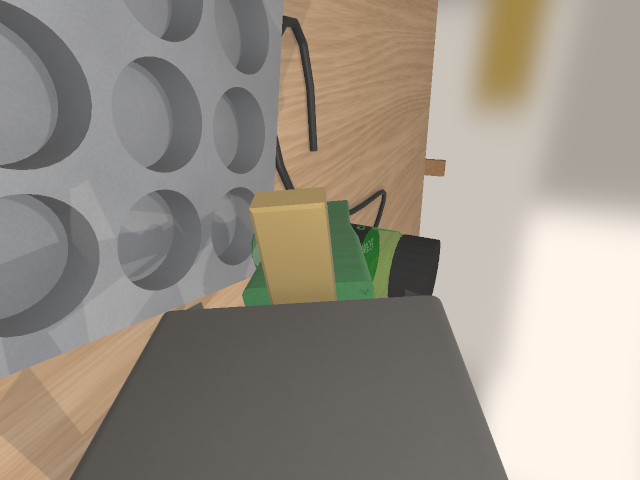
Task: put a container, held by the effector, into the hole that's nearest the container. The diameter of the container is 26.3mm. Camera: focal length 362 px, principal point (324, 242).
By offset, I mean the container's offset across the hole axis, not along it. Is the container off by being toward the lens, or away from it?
Away from the lens, 1.8 mm.
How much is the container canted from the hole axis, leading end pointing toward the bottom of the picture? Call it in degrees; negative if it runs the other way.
-0.9
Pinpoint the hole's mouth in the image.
(238, 226)
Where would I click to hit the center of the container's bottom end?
(267, 242)
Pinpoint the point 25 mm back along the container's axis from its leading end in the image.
(322, 253)
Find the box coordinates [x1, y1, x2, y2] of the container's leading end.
[251, 215, 281, 268]
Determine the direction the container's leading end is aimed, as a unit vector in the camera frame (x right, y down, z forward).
[-0.90, -0.17, 0.40]
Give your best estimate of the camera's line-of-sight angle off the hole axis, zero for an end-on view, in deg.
53.1°
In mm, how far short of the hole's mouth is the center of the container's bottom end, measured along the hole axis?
14.2 mm
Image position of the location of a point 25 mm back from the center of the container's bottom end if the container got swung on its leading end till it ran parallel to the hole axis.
(322, 252)
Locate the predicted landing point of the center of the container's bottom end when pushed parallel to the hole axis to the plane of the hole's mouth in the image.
(239, 236)
